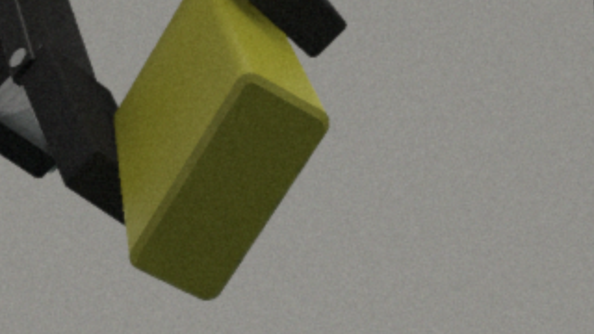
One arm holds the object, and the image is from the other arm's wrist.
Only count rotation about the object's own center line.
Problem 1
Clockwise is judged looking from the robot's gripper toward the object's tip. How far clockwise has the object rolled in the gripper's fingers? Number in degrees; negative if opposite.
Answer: +14.0

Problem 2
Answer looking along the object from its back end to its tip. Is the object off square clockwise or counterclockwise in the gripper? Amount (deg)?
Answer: clockwise, 14.0°

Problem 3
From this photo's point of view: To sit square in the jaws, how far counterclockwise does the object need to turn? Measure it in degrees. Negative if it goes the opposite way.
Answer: -14.0

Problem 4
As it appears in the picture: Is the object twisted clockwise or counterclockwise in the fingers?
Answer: counterclockwise
